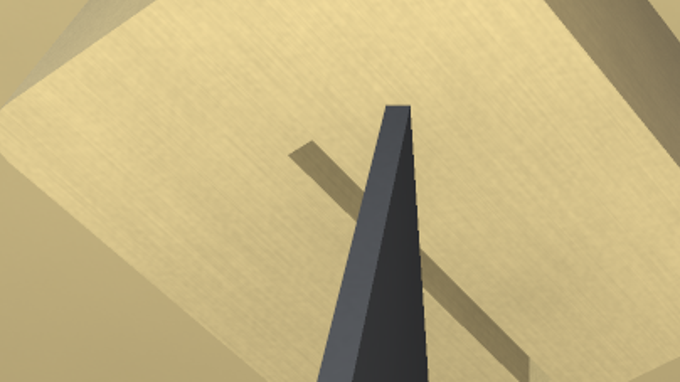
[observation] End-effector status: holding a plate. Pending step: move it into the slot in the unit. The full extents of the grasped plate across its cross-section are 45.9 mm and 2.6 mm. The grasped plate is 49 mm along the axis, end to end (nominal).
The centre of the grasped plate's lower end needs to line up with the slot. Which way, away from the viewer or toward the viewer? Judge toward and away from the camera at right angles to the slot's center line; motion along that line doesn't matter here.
Away
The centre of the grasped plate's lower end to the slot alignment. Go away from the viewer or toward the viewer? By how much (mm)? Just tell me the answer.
Away, 3 mm
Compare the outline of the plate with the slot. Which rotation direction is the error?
Clockwise
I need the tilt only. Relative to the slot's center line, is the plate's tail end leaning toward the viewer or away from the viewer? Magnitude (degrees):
Toward, 1.4°
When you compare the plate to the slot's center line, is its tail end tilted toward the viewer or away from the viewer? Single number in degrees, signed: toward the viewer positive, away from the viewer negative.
1.4
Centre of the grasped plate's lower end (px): (410,267)
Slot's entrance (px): (428,275)
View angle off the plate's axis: 43.5°
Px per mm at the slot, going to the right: 8.3
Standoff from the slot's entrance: 2 mm
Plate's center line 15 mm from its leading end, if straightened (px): (393,373)
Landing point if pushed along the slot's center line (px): (412,256)
